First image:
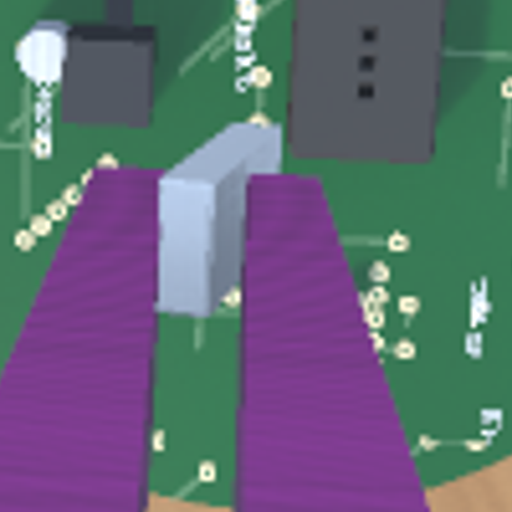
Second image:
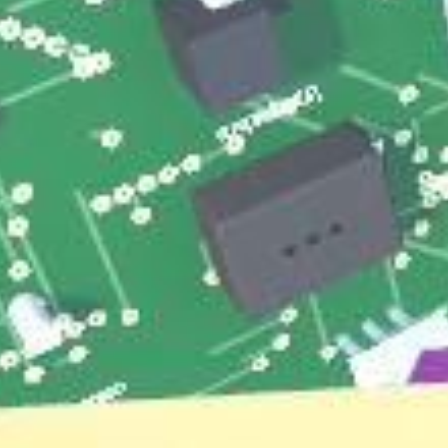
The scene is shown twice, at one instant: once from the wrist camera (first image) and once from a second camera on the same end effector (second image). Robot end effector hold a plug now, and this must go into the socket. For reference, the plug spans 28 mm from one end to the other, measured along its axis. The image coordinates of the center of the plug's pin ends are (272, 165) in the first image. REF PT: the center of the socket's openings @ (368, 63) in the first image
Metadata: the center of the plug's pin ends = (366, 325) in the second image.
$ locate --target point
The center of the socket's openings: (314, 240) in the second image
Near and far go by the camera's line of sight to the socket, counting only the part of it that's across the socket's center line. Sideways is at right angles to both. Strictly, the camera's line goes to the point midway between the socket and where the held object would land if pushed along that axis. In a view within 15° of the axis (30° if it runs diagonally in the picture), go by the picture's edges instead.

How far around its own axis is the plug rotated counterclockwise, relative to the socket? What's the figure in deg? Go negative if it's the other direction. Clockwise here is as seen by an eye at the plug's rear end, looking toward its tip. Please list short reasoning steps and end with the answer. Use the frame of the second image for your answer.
Across its tip, its midline runs from (336, 341) to (395, 309)
Matched to the socket, that would run from (336, 341) to (395, 309)
So it's rolled about 0°
Answer: 0
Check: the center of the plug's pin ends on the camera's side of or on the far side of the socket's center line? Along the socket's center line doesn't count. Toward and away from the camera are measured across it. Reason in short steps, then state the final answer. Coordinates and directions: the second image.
The second image: tip at (366, 325), socket at (314, 240)
The first image: tip at (272, 165), socket at (368, 63)
Let g be the gap along the axis, d the offset away from the second image's camera, and s the offset to the right in the second image
s ≈ -1.1 mm
In the second image it looks 8.2 mm out along the axis: 0.68 g + 0.74 d = 8.2
In the first image it looks -9.7 mm across the axis (right is positive): 0.99 d + 0.13 s = -9.7
Solving: g = 22.6 mm, d = -9.7 mm
Answer: Camera's side
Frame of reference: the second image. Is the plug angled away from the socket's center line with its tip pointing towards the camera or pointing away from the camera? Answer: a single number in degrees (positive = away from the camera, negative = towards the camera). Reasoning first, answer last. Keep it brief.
If it were straight, the plug would be seen about 46° from end-on
It's seen about 35° from end-on
Its rear end leans 46 - 35 = 11° towards the camera, so its tip points away from the camera
Answer: 11
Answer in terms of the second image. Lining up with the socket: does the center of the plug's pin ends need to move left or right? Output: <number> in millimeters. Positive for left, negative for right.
-1.1
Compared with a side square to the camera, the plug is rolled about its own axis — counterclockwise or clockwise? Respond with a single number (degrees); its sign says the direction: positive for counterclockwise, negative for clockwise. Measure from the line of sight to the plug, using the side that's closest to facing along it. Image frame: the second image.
-26
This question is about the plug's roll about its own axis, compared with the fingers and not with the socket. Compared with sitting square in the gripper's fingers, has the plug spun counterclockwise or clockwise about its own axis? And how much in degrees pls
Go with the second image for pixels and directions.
0 degrees
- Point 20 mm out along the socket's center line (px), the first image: (388, 114)
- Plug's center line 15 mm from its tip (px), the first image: (228, 206)
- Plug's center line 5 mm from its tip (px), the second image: (393, 347)
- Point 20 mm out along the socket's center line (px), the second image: (409, 358)
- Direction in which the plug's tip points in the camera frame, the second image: [-0.50, -0.41, 0.76]
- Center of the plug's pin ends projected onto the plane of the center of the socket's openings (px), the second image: (258, 188)
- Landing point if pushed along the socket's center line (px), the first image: (266, 101)
